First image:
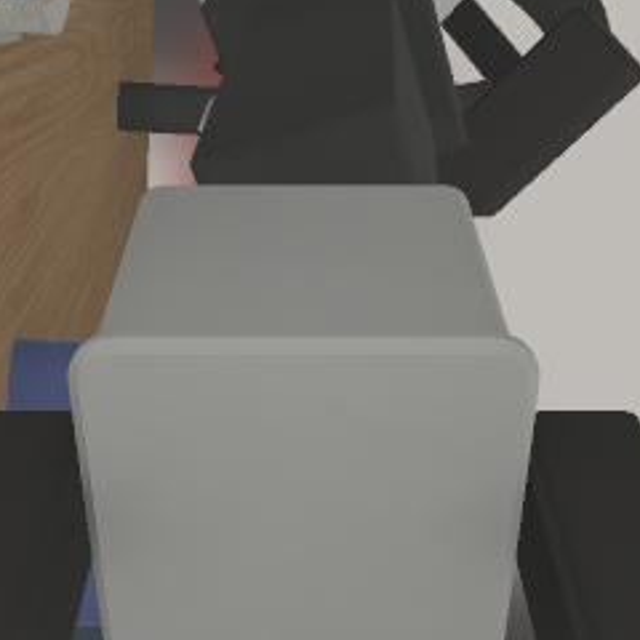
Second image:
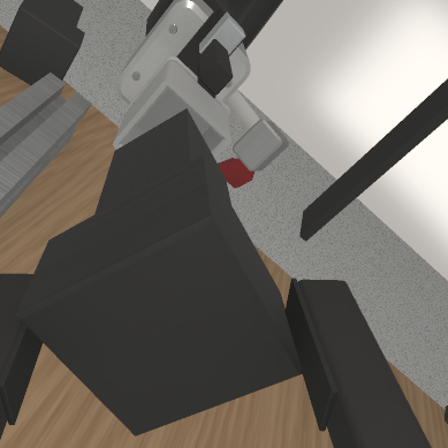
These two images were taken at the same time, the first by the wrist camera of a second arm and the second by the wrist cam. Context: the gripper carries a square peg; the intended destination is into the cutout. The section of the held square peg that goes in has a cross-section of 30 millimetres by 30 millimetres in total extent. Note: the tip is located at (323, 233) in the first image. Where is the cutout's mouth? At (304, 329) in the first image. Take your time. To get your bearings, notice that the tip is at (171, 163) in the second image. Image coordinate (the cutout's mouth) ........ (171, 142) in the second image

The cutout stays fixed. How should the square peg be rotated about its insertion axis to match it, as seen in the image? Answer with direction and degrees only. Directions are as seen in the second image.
counterclockwise 18 degrees

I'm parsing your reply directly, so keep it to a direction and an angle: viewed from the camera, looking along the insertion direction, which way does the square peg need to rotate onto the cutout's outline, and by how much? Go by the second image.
counterclockwise 18°

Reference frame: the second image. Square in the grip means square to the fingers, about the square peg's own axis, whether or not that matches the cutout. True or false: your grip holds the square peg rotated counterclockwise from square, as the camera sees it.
True

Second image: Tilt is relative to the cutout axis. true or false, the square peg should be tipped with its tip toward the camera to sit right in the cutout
true

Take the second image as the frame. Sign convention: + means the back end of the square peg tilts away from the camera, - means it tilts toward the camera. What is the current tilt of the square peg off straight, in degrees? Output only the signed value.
-2

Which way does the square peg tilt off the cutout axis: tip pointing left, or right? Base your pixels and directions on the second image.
left

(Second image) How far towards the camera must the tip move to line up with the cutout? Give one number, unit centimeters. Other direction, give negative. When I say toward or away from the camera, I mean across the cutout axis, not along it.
-0.3

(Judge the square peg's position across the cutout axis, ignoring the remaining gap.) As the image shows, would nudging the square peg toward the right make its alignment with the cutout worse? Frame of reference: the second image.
Yes

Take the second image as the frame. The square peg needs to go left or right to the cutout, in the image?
Left
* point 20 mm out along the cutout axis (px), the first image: (304, 255)
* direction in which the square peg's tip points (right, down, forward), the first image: [-0.06, 0.54, -0.84]
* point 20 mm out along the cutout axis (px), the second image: (168, 161)
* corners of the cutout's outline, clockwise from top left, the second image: (167, 88), (223, 140), (174, 189), (120, 144)
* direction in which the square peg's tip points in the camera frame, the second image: [0.01, -0.56, 0.83]
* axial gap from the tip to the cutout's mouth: 2.8 cm
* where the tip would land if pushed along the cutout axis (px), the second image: (174, 136)
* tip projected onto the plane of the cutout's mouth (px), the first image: (327, 333)
